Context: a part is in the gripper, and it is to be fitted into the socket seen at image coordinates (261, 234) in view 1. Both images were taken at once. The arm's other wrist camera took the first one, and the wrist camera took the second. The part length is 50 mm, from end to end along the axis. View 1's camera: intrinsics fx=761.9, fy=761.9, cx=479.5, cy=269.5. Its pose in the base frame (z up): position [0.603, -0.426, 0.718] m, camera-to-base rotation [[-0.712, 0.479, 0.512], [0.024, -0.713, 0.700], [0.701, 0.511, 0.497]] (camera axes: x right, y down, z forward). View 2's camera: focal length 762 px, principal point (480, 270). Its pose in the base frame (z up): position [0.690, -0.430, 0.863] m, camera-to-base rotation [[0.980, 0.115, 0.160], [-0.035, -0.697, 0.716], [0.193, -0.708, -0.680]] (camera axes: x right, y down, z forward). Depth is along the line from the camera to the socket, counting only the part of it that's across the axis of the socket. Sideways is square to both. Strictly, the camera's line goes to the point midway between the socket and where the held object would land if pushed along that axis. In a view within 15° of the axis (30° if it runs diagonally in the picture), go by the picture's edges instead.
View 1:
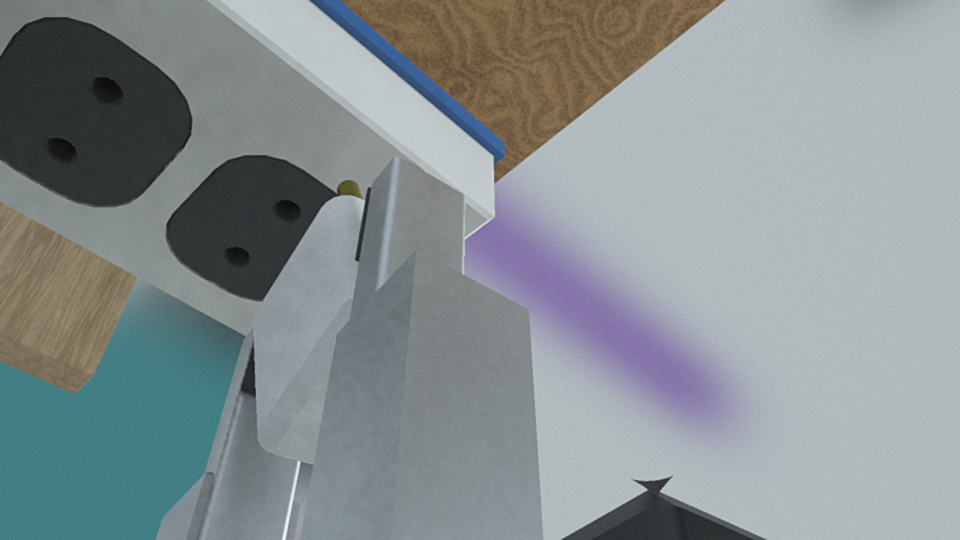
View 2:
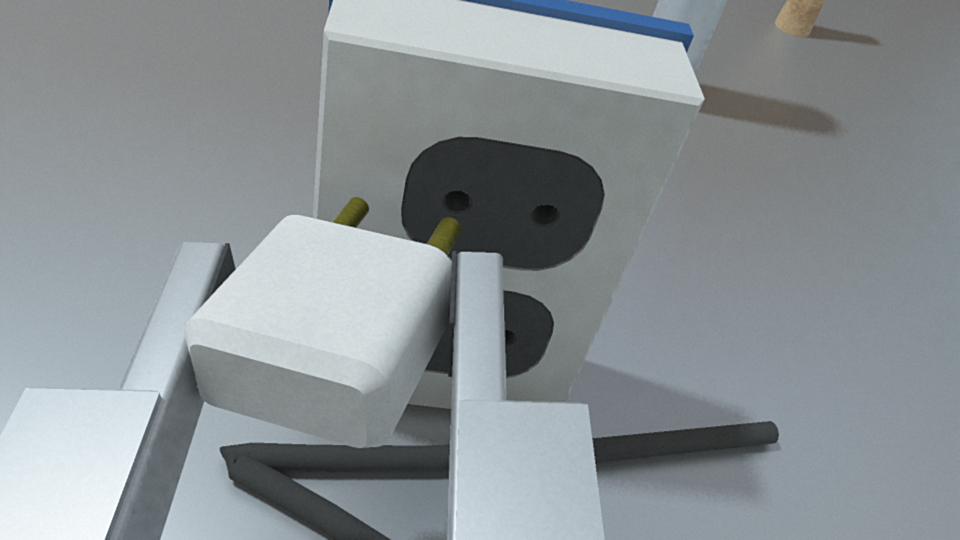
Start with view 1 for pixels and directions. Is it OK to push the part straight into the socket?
Not yet. Swing the part's rear end 11° left and 15° away from the camera, pivoting on its tip. Roll it 8° clockwise, as seen from its rear end. Shift the part 11.7 mm left and 16.9 mm away from the camera. Then slide it straight in.
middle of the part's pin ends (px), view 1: (323, 227)
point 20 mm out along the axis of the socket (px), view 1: (240, 301)
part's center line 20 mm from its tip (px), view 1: (334, 282)
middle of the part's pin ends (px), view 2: (405, 215)
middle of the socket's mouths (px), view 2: (501, 209)
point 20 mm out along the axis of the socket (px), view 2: (503, 274)
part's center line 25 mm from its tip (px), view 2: (351, 291)
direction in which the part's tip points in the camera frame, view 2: [0.29, -0.57, 0.77]
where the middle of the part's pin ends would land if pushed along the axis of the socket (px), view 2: (408, 181)
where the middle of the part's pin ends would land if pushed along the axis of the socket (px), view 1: (331, 192)
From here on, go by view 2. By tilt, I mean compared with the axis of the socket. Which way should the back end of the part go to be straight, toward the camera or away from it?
Away from the camera, by 6°.
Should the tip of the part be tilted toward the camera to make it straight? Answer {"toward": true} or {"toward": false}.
{"toward": true}
